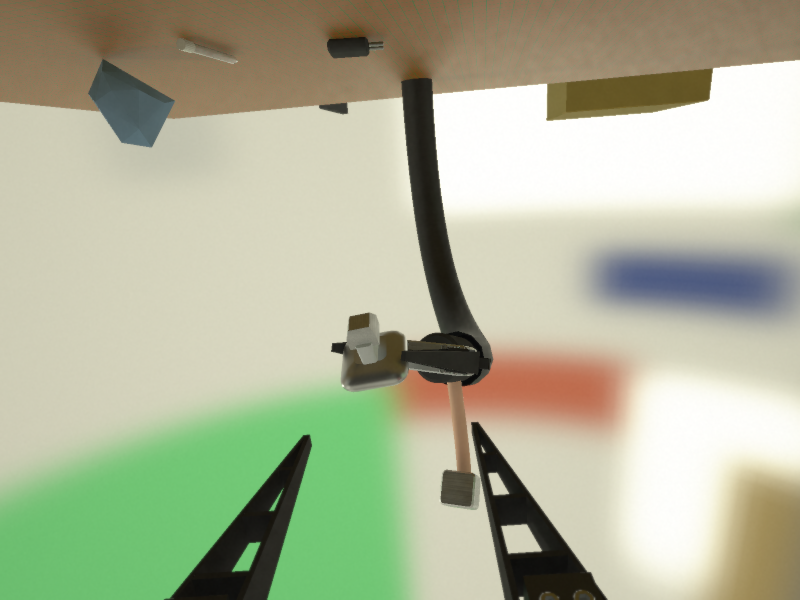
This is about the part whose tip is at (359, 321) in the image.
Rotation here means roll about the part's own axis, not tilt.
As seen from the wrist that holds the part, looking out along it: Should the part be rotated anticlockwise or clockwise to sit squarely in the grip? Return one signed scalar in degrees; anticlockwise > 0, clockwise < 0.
+22
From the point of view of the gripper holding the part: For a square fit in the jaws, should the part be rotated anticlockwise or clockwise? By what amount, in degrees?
22° anticlockwise
